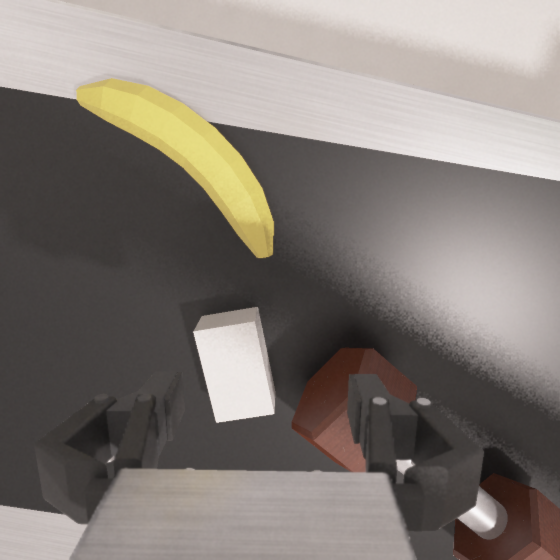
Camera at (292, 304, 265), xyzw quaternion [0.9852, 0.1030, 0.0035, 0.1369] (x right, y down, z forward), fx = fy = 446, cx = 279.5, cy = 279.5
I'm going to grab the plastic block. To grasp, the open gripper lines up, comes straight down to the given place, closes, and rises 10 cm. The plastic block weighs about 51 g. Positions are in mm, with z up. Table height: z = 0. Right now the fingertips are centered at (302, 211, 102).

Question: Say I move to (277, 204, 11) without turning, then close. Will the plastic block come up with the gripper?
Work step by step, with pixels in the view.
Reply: Open fingertips: (177, 316) and (287, 317)
Their height above the table: 11 mm
Way in: clear.
The fingers overlap it by 15 mm from their tips.
Width at the pads: 36 mm
Once gripped, the pads press on it about 5° from head-on.
Weight: about 51 g
Center of mass: (237, 364), 28 mm horizontally from the middle of where it's gripped
The pads can hold that.
Answer: Yes.

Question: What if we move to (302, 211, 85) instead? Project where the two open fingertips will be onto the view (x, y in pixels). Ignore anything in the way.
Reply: (192, 371) and (343, 373)

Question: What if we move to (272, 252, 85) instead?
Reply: (138, 269) and (297, 271)

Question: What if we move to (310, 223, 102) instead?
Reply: (208, 367) and (375, 369)
